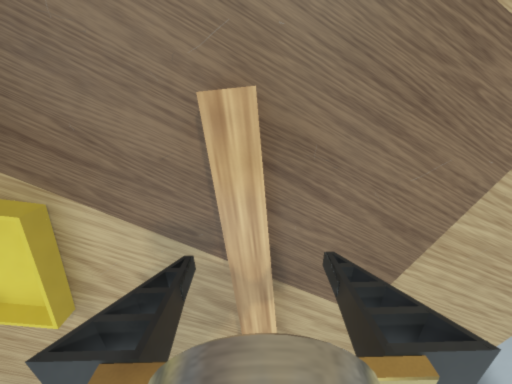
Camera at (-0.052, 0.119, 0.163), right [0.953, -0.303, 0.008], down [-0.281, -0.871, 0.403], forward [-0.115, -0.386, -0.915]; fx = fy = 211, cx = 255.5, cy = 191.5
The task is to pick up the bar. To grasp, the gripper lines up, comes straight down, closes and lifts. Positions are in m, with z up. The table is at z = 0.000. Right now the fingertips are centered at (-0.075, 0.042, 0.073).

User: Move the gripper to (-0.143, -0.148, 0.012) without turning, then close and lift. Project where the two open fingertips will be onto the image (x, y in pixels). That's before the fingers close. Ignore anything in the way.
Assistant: (221, 357) and (280, 355)

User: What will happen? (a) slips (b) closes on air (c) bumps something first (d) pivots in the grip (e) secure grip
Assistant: b

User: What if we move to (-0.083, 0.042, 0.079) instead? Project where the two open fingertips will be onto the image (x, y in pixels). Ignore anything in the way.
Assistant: (178, 273) and (310, 269)

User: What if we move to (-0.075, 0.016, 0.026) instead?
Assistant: (223, 244) and (311, 241)
